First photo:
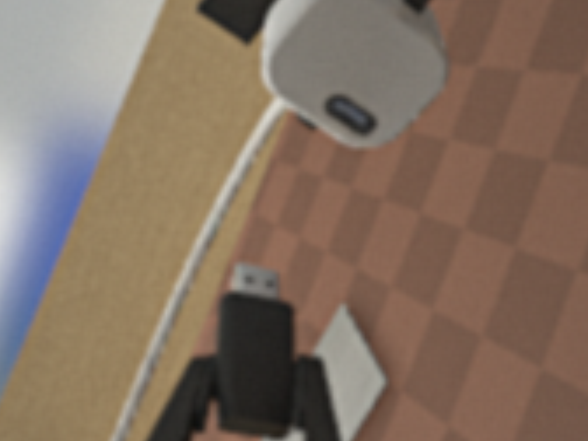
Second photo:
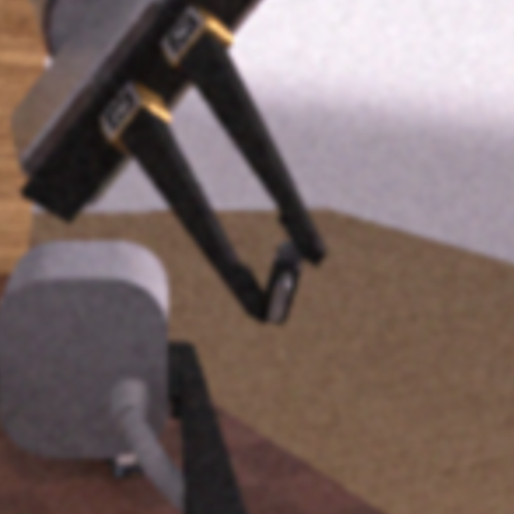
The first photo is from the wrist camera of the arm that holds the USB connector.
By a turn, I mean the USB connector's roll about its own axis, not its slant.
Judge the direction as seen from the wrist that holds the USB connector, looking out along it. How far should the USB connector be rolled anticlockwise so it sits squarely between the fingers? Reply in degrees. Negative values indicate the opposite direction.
+23.8
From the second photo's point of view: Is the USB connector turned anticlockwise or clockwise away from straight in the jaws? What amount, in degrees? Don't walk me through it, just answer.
23.8° anticlockwise
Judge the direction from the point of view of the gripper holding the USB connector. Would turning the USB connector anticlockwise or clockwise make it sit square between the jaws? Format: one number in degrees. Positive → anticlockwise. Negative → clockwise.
+23.8
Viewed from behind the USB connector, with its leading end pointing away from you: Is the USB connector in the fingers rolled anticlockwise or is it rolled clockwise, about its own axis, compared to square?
clockwise
